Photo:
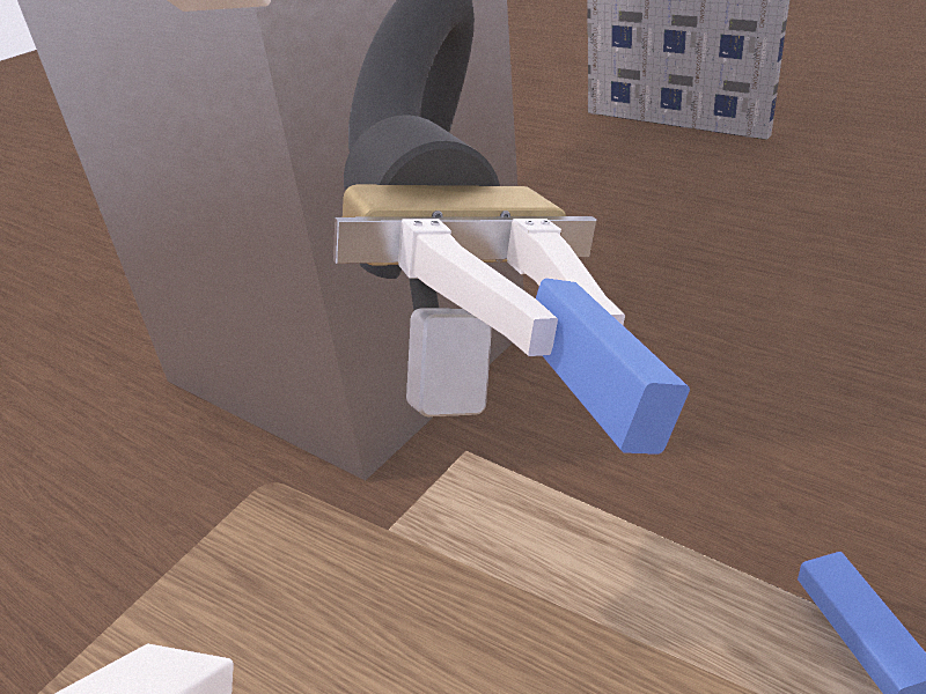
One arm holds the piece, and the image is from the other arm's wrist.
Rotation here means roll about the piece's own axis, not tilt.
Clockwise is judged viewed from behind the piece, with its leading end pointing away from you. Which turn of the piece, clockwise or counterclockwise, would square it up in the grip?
Clockwise
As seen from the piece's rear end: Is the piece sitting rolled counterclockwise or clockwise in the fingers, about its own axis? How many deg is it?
8 degrees counterclockwise
